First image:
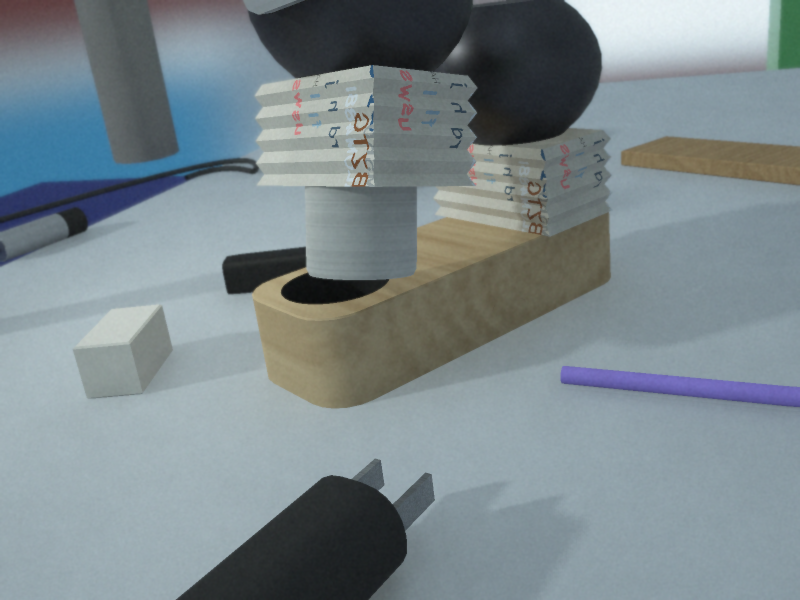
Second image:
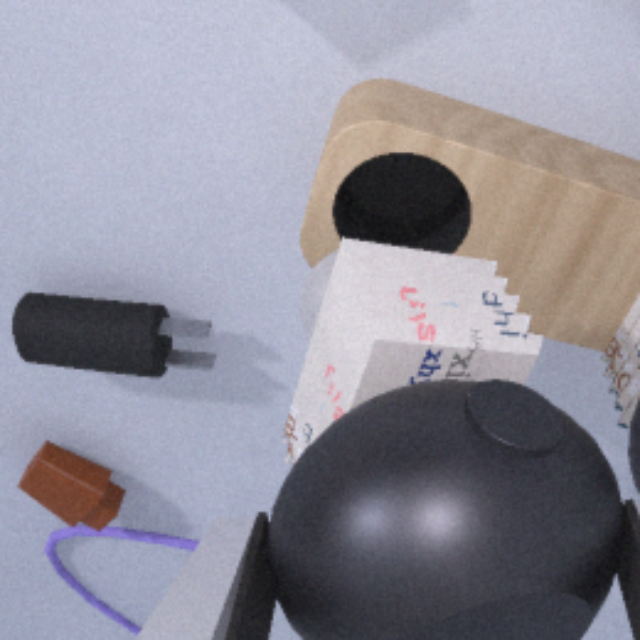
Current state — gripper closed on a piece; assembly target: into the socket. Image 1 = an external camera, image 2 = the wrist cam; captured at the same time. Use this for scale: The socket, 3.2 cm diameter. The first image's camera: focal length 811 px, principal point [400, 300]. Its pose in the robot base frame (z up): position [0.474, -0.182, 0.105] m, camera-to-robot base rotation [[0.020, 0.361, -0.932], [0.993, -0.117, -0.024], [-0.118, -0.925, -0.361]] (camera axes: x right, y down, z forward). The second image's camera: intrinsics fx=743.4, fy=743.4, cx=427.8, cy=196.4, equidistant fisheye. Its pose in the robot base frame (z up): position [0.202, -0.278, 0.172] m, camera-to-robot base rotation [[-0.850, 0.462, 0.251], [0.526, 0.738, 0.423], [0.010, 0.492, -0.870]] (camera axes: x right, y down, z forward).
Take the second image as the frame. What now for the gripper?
Swing the piece's tail end 14° left and 2° to the far side, pivoting on its leading end. Shift the piece 8 mm right and 18 mm to the near side. Then guide it straight in.
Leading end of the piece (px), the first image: [361, 273]
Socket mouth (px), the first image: [335, 283]
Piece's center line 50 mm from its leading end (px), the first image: [360, 81]
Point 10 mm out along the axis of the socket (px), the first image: [330, 250]
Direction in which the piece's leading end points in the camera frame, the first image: [0.00, 0.99, 0.15]
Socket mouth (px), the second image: [402, 215]
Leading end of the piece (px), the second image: [362, 294]
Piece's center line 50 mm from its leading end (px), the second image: [414, 450]
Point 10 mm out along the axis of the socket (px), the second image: [401, 238]
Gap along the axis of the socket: 8 mm
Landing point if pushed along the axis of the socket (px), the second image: [364, 274]
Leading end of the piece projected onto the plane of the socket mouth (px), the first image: [365, 300]
